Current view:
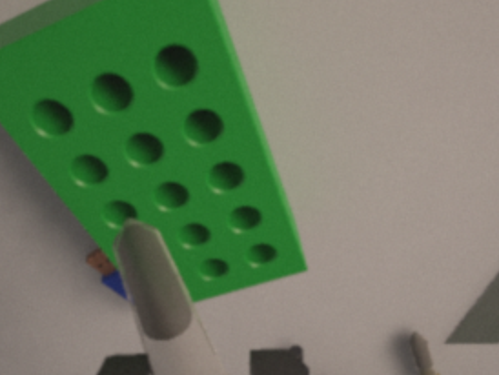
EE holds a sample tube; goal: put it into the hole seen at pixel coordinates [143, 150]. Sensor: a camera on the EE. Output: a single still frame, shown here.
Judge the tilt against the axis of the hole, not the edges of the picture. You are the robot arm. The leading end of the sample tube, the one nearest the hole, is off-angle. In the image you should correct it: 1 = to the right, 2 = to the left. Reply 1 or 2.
1
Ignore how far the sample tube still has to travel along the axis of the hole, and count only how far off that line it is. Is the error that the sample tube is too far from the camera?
No
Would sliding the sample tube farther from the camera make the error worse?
No
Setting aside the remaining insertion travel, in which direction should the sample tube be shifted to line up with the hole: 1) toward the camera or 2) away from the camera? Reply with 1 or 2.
2
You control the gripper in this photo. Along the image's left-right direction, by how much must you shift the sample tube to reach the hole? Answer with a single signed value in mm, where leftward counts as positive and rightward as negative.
-1.4 mm
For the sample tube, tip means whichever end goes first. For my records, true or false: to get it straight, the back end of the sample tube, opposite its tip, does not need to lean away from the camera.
False
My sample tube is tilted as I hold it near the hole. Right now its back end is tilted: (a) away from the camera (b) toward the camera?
b
